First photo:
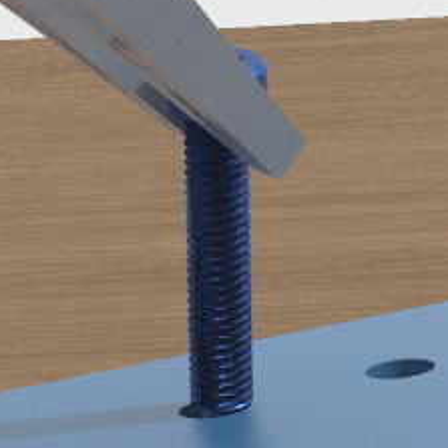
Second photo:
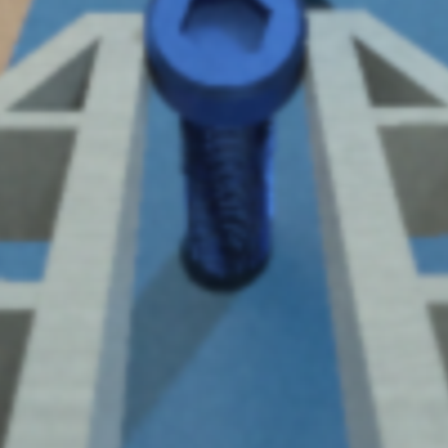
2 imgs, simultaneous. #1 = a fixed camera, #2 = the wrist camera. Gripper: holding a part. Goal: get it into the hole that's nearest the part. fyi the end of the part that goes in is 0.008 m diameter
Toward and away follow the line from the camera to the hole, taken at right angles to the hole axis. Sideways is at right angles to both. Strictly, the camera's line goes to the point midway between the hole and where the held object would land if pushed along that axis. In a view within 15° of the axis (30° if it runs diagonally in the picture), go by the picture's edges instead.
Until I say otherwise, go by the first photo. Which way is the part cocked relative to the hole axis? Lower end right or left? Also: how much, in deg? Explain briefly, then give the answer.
Lower end at [221, 400]
30 mm back along its center line: [217, 174]
If it were straight, that would be at [192, 166]
The difference has a component of 23.2 px right
At about 8.35 px/mm, that's 23.2 / 8.35 = 2.8 mm
Its top leans asin(2.8 / 30) = 5° that way, so its lower end points left
Answer: left, 5 deg
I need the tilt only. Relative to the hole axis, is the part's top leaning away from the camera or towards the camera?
towards
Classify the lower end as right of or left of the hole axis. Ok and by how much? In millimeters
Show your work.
Lower end at [221, 400], hole at [214, 407]
Gap along the axis ≈ 0.8 mm
Pushed straight in, it lands at [222, 406]
Its miss has a component of 7.4 px right
Scale that way ≈ 8.21 px/mm
Offset = 7.4 / 8.21 = 0.9 mm
Answer: right, 0.9 mm
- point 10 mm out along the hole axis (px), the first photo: [205, 330]
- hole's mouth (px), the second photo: [225, 249]
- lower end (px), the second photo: [229, 239]
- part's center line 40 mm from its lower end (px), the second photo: [226, 49]
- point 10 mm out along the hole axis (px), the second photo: [205, 210]
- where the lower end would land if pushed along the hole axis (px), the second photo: [230, 242]
